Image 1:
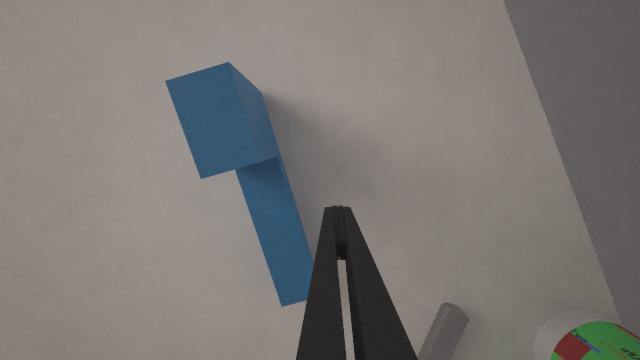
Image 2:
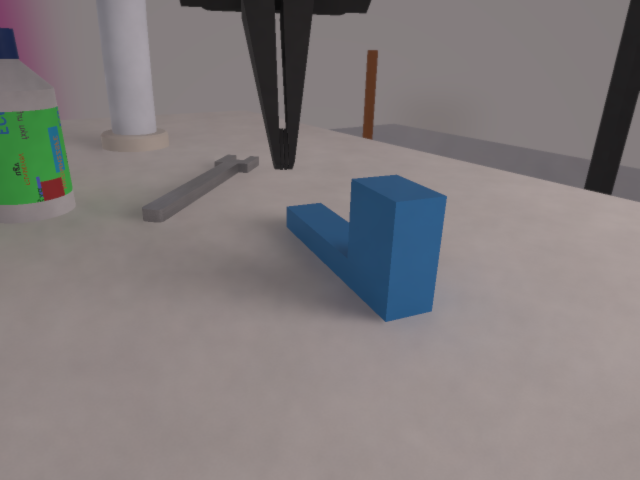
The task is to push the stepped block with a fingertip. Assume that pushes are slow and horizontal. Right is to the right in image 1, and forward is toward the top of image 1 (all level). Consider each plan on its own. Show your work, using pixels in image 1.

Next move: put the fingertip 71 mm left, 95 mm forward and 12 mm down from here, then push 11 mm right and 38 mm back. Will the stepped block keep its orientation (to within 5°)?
Center of mass: (256, 171)
Path: (183, 8) to (212, 92)
The line of the push goes through the center of mass.
That leaves almost no lever to turn it.
Answer: Yes.

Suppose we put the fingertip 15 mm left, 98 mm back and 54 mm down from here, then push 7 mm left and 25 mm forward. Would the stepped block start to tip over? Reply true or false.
Center of mass: (256, 171)
Path: (309, 318) to (299, 287)
The push is 12 mm up, and the edge of the base is 51 mm past the center of mass.
Tipping takes table friction over about 4.2, and most tables have less.
Answer: false
